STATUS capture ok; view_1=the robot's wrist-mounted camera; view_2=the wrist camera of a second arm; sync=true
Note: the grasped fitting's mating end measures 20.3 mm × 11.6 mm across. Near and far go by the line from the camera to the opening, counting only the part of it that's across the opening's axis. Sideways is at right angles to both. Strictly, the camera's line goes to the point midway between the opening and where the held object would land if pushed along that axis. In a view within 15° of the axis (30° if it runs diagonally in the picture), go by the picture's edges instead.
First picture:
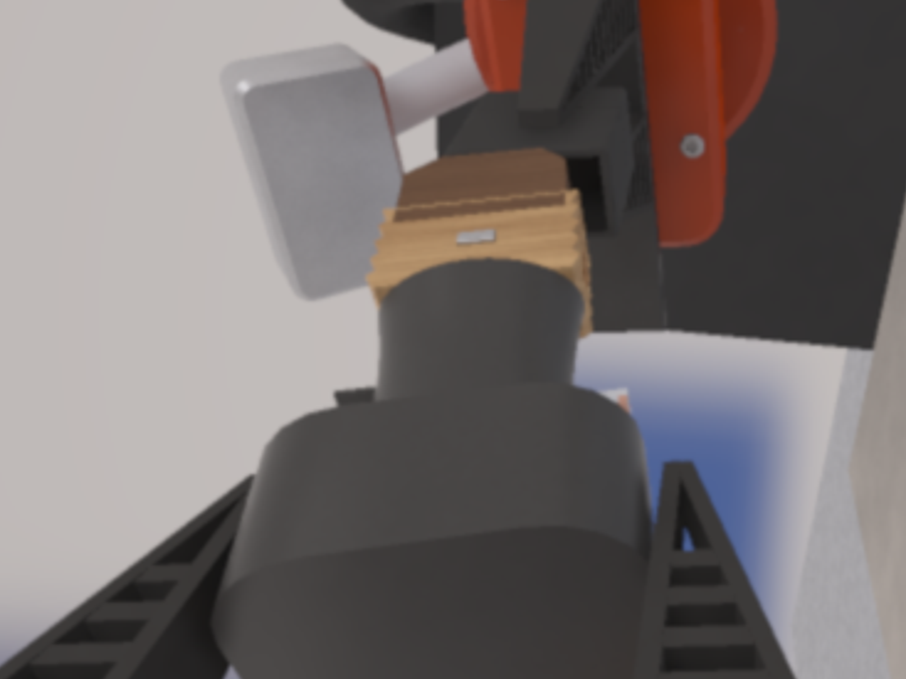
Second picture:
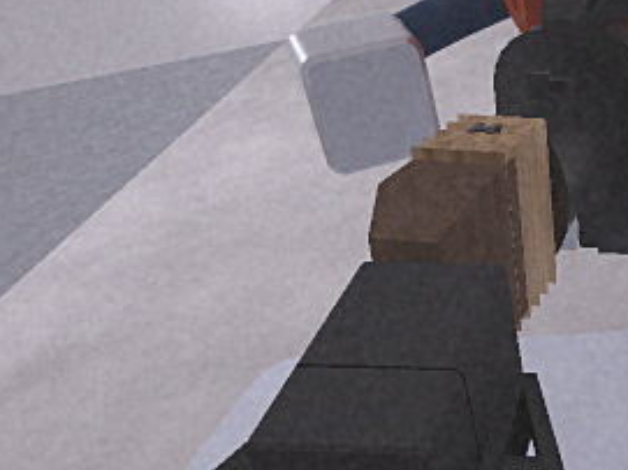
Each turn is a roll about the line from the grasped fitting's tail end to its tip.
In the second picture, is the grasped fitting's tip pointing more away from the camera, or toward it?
toward
